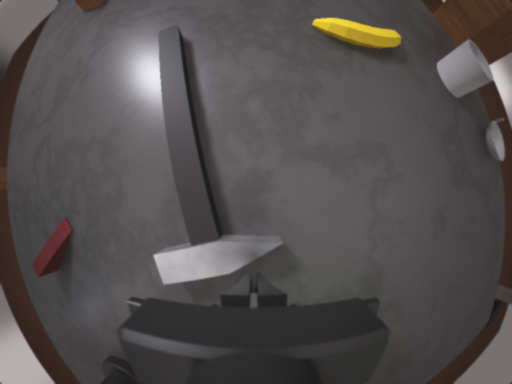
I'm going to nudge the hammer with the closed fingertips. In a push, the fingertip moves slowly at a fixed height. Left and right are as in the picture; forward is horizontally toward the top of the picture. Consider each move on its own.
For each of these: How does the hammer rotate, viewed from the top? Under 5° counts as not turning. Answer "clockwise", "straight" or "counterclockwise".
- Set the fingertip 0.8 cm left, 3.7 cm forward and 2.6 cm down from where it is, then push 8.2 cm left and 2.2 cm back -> counterclockwise
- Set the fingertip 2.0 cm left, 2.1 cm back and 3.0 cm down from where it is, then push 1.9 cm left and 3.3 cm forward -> straight
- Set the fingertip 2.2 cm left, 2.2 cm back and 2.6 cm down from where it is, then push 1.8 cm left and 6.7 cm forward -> counterclockwise
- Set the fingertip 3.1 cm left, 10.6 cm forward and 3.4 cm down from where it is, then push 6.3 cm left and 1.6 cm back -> counterclockwise
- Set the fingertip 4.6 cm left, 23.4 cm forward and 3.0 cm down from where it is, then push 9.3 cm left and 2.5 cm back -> counterclockwise
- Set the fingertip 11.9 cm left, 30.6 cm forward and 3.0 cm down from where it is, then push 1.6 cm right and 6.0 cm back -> straight
